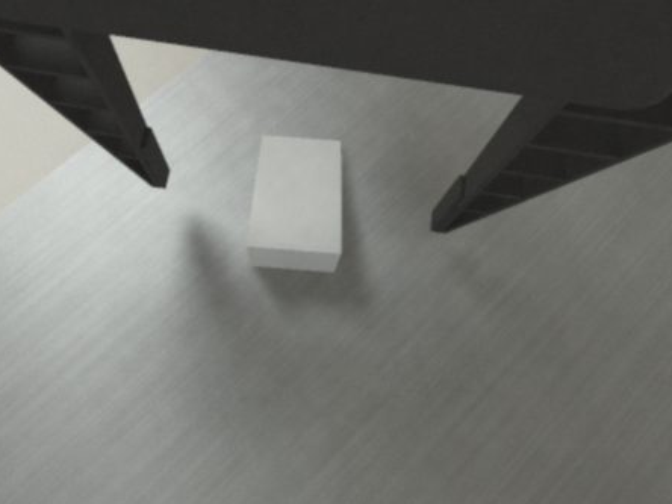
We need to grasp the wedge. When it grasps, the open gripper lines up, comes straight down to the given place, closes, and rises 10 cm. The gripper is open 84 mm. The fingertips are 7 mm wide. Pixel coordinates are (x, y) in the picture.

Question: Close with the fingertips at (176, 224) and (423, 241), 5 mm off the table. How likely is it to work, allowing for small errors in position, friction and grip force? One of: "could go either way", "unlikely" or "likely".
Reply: likely
